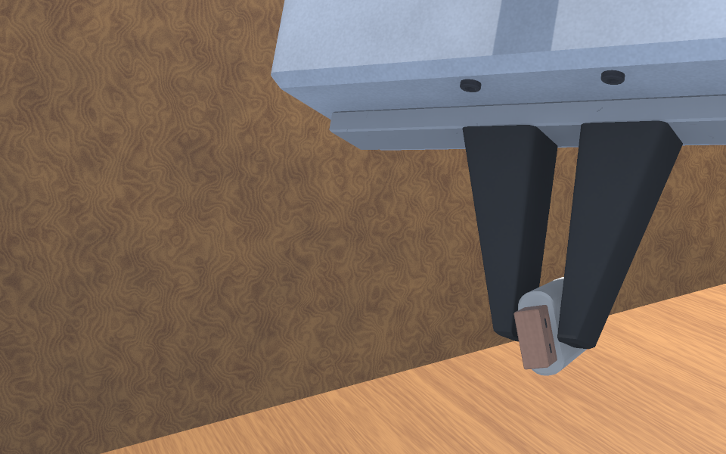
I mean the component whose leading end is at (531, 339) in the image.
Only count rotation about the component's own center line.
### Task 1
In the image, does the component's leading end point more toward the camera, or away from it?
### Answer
Toward
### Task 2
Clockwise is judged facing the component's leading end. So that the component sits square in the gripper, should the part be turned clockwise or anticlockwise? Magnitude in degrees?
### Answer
Clockwise, 11°
